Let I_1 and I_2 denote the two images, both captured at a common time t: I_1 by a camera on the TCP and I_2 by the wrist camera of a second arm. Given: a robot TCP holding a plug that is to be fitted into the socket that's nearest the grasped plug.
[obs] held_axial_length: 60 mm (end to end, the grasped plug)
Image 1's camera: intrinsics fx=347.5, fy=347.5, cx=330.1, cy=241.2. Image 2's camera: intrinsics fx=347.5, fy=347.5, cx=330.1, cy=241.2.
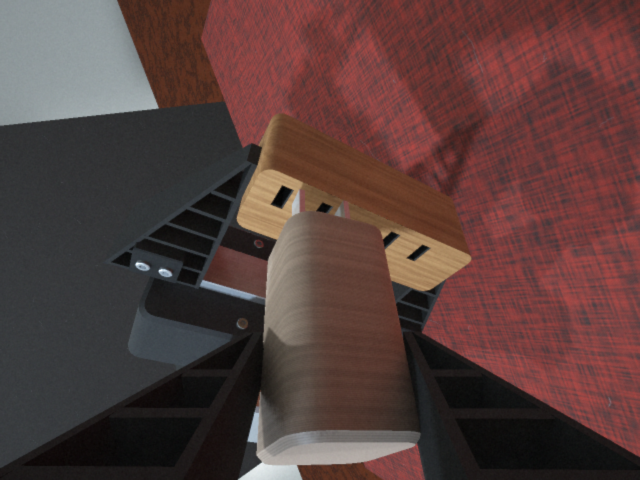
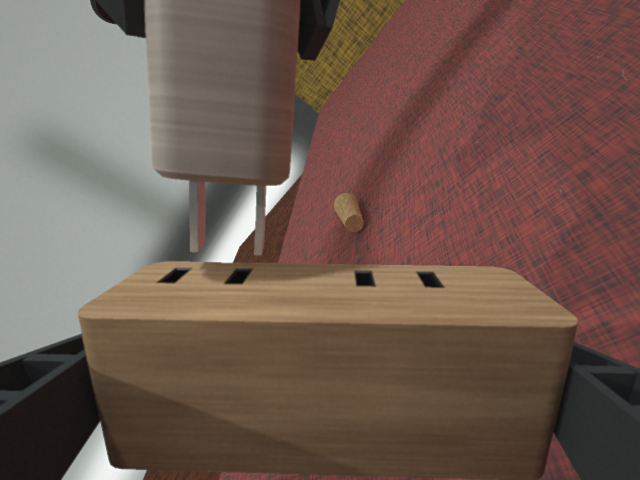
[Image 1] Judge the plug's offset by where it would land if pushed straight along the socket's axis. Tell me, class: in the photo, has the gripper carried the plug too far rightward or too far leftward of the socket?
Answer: It has carried it too far rightward.

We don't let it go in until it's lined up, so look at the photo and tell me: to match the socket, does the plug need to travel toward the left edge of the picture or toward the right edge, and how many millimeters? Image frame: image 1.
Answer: Toward the left edge, 5.0 mm

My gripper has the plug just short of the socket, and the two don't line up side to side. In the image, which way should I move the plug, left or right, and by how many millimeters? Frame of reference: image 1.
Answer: Left, 5.0 mm

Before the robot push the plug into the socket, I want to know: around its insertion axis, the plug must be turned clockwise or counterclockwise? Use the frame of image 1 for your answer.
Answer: Clockwise

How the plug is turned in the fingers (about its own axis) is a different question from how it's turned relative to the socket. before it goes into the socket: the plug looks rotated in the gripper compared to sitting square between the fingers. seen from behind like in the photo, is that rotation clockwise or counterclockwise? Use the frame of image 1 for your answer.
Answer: clockwise

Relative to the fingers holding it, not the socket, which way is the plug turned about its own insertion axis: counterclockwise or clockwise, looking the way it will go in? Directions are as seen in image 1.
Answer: Clockwise

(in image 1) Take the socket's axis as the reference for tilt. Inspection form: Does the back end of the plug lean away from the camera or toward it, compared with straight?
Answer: The back end leans 1.9° away from the camera.

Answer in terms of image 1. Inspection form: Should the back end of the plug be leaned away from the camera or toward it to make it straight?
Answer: The back end should be leaned 1.9° toward the camera.

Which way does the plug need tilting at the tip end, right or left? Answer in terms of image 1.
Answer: Right

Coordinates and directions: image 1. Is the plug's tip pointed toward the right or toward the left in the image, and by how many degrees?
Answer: Toward the left, 4.4°

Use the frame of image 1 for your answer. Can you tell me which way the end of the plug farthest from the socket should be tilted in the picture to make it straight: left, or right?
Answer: Left

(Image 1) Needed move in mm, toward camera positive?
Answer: -4.9 mm
